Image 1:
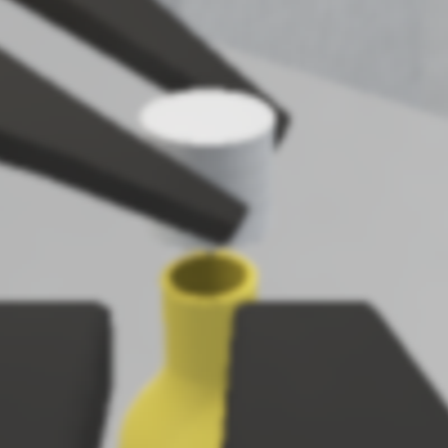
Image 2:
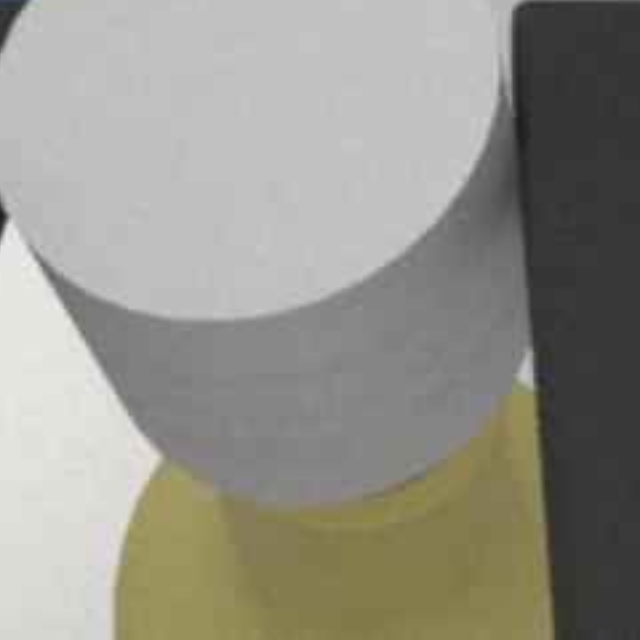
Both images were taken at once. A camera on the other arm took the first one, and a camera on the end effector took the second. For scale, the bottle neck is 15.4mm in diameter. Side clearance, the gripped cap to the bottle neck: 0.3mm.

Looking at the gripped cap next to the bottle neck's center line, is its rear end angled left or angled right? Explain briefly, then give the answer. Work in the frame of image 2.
Lower end at [320, 293]
10 mm back along its center line: [279, 184]
If it were straight, that would be at [304, 184]
The difference has a component of 25.1 px left
At about 24.22 px/mm, that's 25.1 / 24.22 = 1.0 mm
Its rear end leans asin(1.0 / 10) = 6° that way, so its lower end points right
Final answer: Left
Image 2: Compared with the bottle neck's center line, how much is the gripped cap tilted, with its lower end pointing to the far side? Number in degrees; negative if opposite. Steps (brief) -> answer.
If it were straight, the gripped cap would be seen about 27° from end-on
It's seen about 29° from end-on
Its rear end leans 29 - 27 = 2° to the far side, so its lower end points to the near side
Final answer: -2
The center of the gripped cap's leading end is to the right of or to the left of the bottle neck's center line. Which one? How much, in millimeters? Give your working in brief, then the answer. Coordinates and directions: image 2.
Lower end at [320, 293], bottle neck at [350, 374]
Gap along the axis ≈ 8.8 mm
Pushed straight on, it lands at [331, 374]
Its miss has a component of 18.7 px left
Scale that way ≈ 20.63 px/mm
Offset = 18.7 / 20.63 = 0.9 mm
Final answer: Left, 0.9 mm
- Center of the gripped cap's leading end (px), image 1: [208, 224]
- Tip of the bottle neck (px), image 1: [208, 275]
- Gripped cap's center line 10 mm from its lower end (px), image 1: [208, 165]
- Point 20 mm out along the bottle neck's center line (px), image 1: [203, 164]
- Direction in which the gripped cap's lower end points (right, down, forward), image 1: [-0.02, 0.90, 0.43]
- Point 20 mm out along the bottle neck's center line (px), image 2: [324, 169]
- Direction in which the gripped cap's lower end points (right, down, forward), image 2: [0.13, 0.59, 0.79]
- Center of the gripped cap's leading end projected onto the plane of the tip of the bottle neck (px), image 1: [210, 272]
